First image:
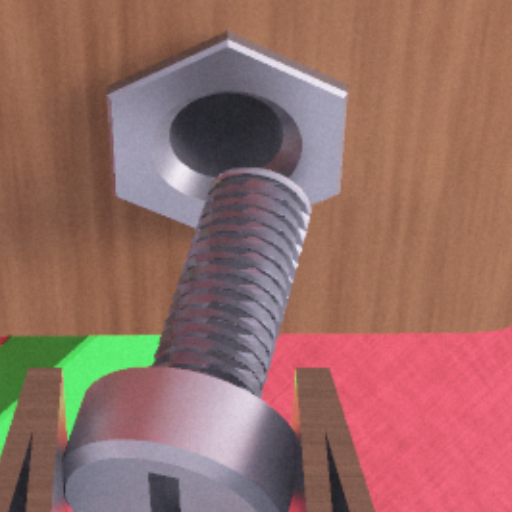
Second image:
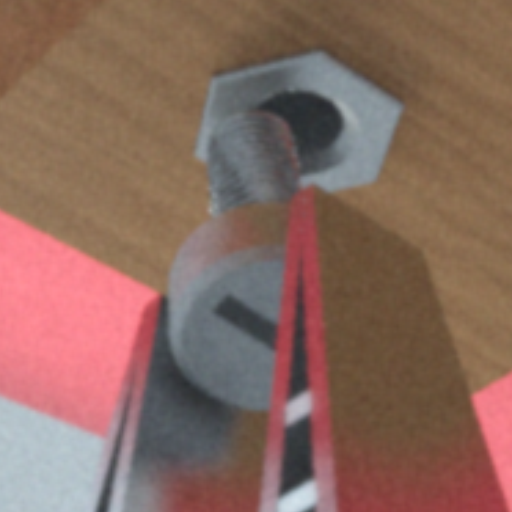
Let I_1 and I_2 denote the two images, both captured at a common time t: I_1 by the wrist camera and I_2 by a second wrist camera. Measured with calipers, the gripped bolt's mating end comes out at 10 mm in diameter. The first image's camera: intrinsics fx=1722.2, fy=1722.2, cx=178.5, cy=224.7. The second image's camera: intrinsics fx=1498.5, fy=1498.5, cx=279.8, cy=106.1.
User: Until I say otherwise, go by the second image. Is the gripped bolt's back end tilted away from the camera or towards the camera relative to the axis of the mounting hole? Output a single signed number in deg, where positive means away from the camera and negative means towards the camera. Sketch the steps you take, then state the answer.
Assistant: If it were straight, the gripped bolt would be seen about 46° from end-on
It's seen about 31° from end-on
Its back end leans 46 - 31 = 15° towards the camera, so its leading end points away from the camera
Answer: -15
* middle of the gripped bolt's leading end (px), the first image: [260, 199]
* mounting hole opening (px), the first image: [226, 148]
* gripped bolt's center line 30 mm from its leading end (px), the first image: [178, 475]
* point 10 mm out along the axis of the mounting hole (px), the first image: [228, 225]
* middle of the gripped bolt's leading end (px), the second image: [250, 146]
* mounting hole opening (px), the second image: [297, 134]
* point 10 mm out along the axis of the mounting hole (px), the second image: [298, 200]
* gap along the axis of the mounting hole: 2.4 mm
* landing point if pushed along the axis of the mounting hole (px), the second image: [250, 130]
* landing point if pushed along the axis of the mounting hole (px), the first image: [259, 182]
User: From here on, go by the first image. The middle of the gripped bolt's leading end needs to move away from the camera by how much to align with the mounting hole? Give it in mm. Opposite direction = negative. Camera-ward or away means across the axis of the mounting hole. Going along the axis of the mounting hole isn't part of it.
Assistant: -4.4
